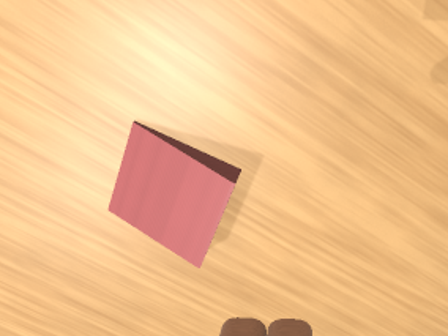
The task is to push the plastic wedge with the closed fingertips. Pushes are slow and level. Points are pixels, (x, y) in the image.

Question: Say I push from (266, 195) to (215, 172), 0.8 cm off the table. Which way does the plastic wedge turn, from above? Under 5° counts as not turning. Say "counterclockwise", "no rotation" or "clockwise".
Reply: counterclockwise
